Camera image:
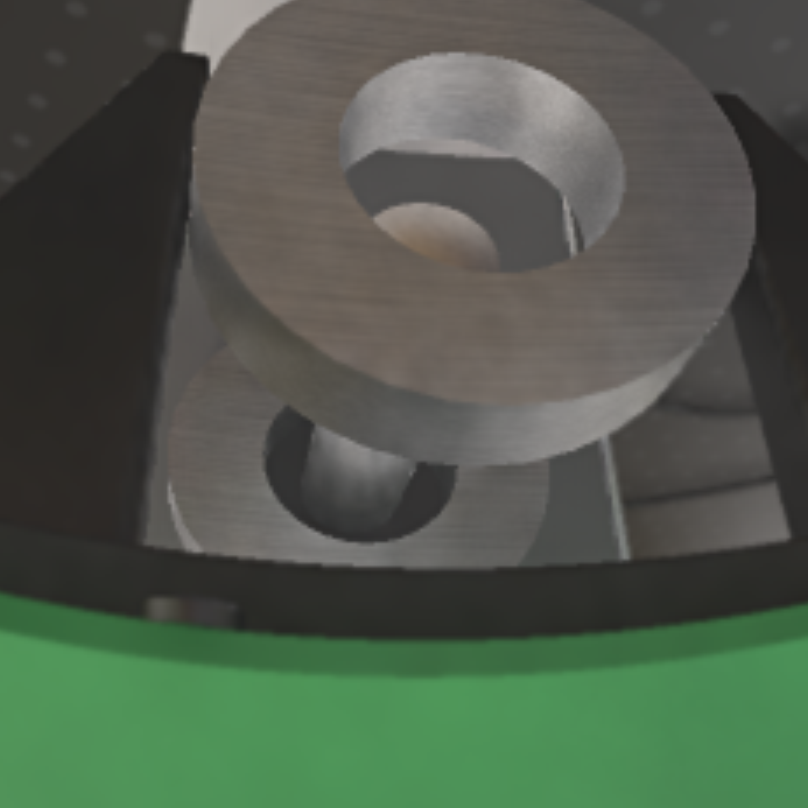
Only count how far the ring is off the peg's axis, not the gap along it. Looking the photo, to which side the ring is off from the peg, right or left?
Right
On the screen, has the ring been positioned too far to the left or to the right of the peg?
It has been positioned too far to the right.
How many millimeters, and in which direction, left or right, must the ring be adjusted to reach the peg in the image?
1.4 mm, left
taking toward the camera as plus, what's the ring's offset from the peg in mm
-2.3 mm
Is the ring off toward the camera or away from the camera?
away from the camera
